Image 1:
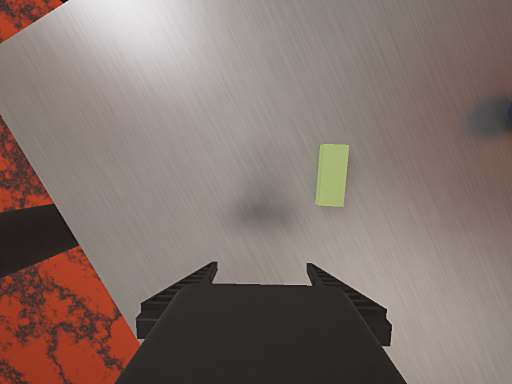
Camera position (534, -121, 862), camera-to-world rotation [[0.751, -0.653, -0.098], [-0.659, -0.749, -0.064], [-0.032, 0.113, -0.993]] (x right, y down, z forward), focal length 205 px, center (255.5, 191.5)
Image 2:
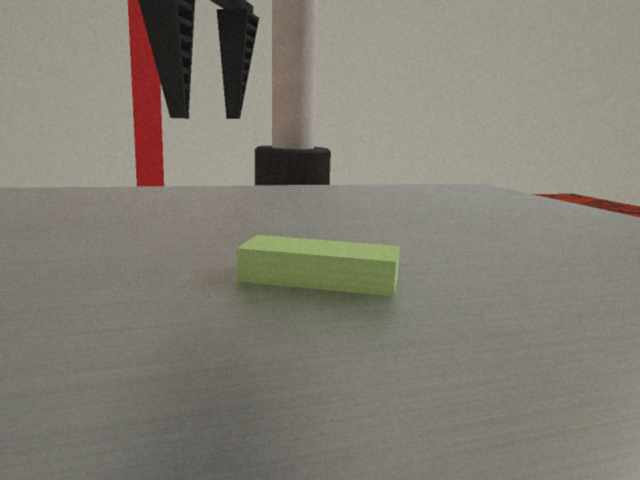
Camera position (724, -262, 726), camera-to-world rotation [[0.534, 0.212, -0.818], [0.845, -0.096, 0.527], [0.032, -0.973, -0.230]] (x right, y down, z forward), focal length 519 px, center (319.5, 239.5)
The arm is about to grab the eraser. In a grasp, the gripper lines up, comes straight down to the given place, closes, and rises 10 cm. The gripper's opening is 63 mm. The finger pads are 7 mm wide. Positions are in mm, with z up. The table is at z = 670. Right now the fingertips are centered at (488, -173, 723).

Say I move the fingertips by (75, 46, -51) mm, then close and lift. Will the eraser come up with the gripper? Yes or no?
No

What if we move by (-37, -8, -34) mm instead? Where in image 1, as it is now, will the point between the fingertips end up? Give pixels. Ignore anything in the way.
(236, 280)

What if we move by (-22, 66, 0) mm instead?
(176, 216)
